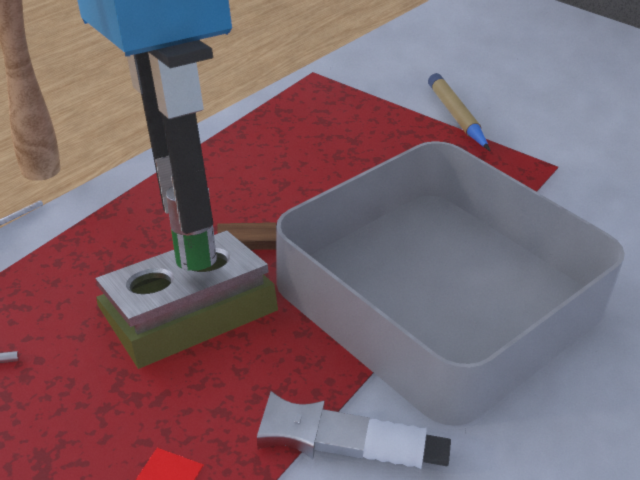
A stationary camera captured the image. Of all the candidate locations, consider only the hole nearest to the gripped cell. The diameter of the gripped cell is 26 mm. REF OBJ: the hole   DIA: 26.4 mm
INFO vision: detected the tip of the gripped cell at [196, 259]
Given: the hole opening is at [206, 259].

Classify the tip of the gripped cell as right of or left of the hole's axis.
left

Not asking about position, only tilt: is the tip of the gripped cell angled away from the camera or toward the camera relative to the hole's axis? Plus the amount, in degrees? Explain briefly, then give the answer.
Tip at [196, 259]
10 mm back along its center line: [194, 246]
If it were straight, that would be at [194, 246]
The difference has a component of 0.2 px toward the camera
At about 0.78 px/mm, that's 0.2 / 0.78 = 0.3 mm
Its tail end leans asin(0.3 / 10) = 2° that way, so its tip points away from the camera
Answer: away, 2 deg

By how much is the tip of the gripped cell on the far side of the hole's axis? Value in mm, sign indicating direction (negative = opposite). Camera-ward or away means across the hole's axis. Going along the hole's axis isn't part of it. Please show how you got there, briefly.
Tip at [196, 259], hole at [206, 259]
Gap along the axis ≈ 8.2 mm
Pushed straight in, it lands at [198, 270]
Its miss has a component of 9.6 px toward the camera
Scale that way ≈ 0.79 px/mm
Offset = 9.6 / 0.79 = 12.2 mm
Answer: -12.2
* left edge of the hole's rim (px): [186, 262]
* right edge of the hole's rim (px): [226, 256]
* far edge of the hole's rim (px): [205, 249]
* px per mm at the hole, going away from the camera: 0.8
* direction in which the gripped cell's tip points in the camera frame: [0.03, 0.85, 0.53]
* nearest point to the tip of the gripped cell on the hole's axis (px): [205, 248]
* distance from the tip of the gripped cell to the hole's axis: 13.9 mm
